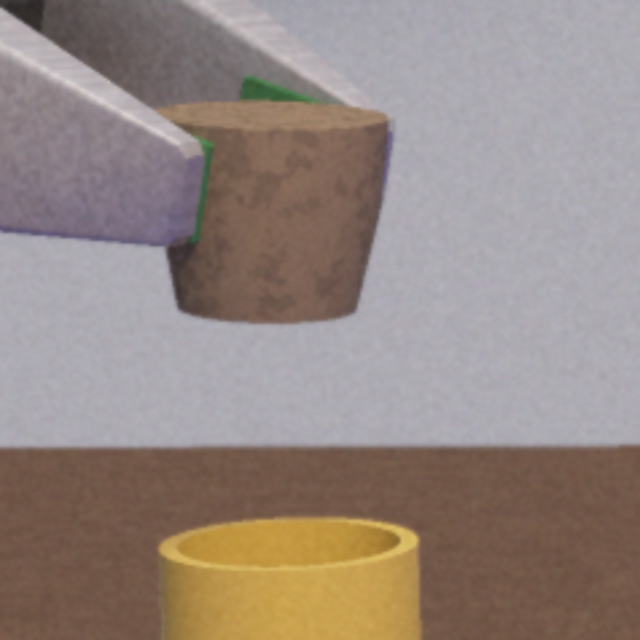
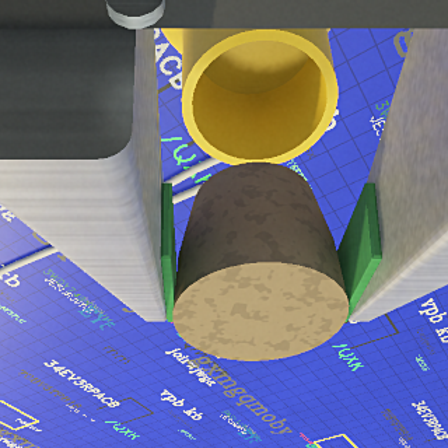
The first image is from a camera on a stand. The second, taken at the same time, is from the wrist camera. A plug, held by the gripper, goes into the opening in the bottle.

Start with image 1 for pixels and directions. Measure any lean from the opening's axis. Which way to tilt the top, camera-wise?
Away from the camera.

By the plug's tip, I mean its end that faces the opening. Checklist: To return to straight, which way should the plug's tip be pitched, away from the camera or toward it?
The tip should be pitched 2° toward the camera.

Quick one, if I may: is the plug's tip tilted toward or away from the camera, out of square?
Away

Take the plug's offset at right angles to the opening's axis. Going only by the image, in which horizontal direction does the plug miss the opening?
Leftward

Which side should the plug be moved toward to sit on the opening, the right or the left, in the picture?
right

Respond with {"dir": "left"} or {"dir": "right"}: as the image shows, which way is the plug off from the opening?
{"dir": "left"}

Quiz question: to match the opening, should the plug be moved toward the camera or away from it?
Away from it

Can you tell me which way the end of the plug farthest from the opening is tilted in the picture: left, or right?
Right

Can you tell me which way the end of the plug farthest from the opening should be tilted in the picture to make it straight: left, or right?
Left
